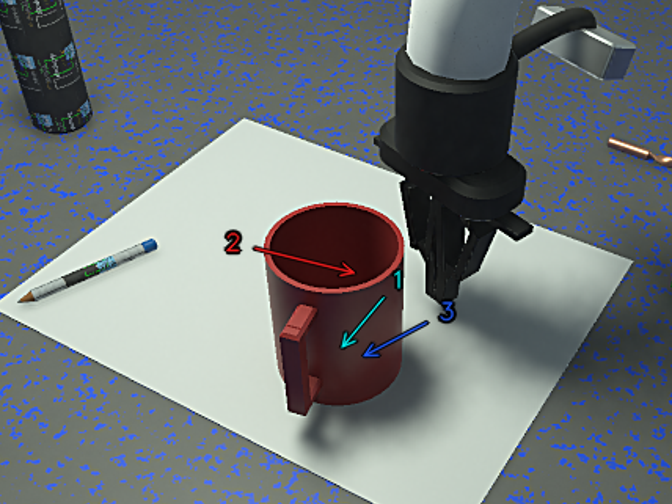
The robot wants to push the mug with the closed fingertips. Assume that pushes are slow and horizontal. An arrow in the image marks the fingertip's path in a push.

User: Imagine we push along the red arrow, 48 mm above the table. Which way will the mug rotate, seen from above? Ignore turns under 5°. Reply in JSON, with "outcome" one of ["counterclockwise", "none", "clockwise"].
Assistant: {"outcome": "clockwise"}
